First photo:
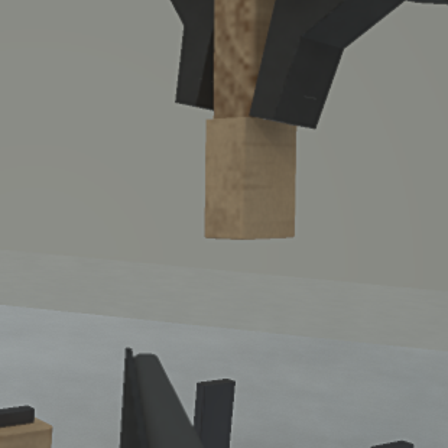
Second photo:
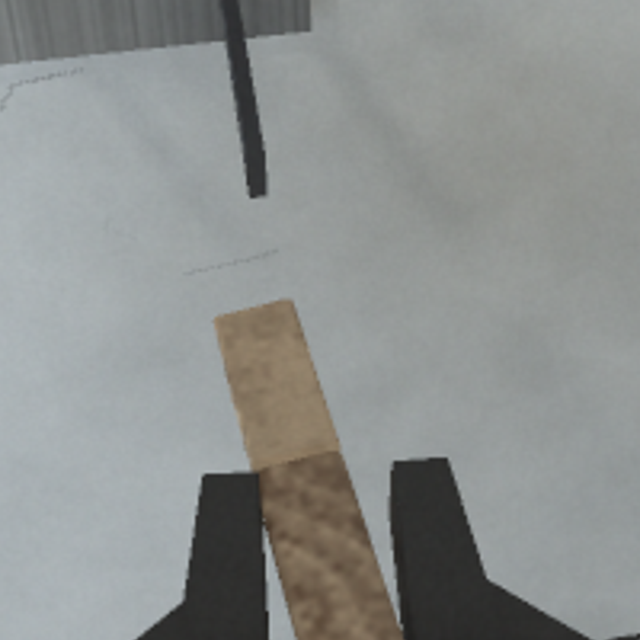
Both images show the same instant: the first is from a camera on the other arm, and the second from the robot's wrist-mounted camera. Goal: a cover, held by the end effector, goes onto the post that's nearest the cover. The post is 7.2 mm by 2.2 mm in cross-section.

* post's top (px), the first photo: [216, 382]
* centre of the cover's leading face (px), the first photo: [249, 238]
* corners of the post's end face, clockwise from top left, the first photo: [195, 382], [227, 378], [236, 381], [204, 385]
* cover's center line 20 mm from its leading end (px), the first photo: [251, 114]
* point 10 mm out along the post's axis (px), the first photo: [221, 323]
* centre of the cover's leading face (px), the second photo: [260, 347]
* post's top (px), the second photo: [256, 174]
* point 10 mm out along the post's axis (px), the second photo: [266, 233]
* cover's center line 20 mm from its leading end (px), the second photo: [305, 498]
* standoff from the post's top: 25 mm
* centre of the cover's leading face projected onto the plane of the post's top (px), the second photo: [237, 191]
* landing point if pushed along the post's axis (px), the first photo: [236, 384]

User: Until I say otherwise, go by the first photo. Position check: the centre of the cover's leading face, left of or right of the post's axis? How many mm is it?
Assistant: 3 mm right

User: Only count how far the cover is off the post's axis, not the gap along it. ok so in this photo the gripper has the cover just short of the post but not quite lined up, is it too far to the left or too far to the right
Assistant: too far to the right

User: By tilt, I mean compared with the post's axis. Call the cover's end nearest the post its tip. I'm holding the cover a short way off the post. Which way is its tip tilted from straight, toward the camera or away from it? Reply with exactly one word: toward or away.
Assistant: toward

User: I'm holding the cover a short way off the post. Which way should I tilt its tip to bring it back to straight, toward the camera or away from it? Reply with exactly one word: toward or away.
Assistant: away

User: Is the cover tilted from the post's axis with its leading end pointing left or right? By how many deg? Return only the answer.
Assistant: 4° right

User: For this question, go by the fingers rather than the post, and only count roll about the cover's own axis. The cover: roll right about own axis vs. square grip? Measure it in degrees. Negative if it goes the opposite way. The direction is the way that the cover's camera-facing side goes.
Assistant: 5

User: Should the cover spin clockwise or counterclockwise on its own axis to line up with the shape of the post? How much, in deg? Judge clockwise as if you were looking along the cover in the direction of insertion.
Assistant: 5° clockwise
